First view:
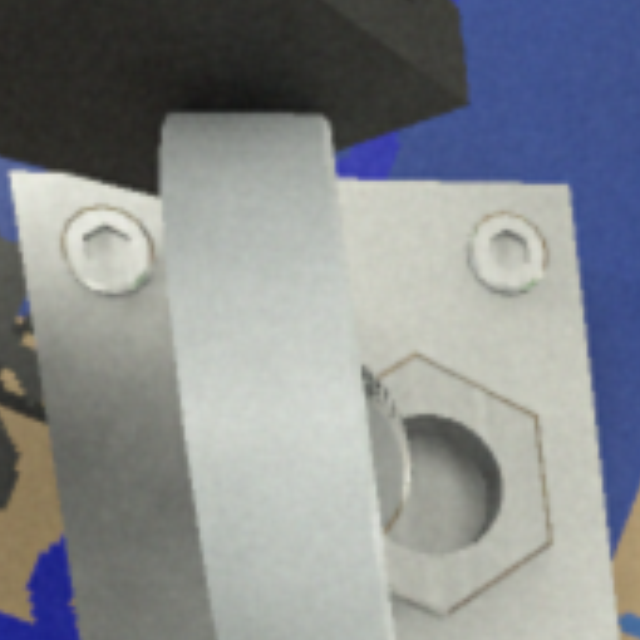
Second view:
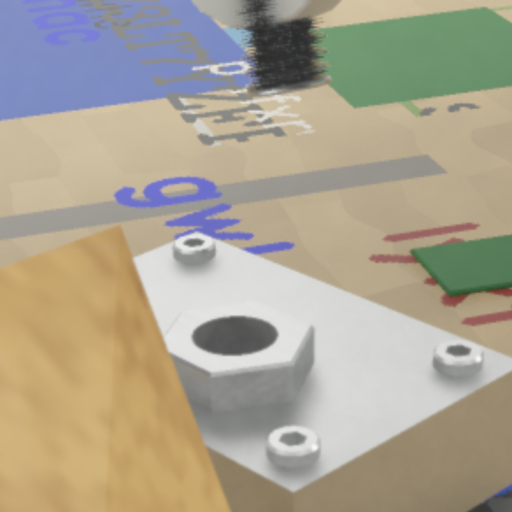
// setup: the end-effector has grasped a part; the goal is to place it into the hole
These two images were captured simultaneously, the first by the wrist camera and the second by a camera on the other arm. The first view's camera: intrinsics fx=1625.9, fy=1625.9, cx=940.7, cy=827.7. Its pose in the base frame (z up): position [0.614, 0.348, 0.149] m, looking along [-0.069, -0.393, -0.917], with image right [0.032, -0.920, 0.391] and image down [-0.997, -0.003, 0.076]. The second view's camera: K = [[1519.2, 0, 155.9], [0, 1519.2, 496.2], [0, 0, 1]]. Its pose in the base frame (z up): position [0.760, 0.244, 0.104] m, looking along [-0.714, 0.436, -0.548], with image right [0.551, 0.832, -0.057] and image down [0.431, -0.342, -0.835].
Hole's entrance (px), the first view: x=432, y=484
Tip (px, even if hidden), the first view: x=312, y=434
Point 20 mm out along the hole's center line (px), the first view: x=465, y=447
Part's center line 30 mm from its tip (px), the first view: x=303, y=538
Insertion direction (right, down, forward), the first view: [-0.39, -0.08, 0.92]
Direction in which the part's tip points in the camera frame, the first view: [-0.33, -0.35, 0.88]
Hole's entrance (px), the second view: x=234, y=335
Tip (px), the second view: x=289, y=89
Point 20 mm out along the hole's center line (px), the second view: x=229, y=173
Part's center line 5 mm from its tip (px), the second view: x=282, y=43
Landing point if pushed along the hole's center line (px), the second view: x=291, y=309
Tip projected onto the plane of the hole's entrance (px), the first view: x=298, y=489
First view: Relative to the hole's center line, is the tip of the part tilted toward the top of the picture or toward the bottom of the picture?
Up
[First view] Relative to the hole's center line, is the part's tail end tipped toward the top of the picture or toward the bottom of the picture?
Down
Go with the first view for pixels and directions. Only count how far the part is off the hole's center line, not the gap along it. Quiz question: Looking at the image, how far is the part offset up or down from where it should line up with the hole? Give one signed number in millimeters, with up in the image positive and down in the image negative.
-1 mm
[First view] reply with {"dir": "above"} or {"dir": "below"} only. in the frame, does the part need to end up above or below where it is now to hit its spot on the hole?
{"dir": "above"}
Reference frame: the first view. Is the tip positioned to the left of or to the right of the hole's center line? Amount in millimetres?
Left, 9 mm
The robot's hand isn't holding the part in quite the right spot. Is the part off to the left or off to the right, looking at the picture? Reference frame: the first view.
It's off to the left.
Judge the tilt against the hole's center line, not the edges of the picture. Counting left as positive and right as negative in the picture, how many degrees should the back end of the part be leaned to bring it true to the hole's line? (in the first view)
-3.0°
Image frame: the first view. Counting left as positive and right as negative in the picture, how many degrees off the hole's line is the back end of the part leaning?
3.0°
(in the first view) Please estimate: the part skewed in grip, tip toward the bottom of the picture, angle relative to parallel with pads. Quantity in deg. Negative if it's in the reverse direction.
-21.7
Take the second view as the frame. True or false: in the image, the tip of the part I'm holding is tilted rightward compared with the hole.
True
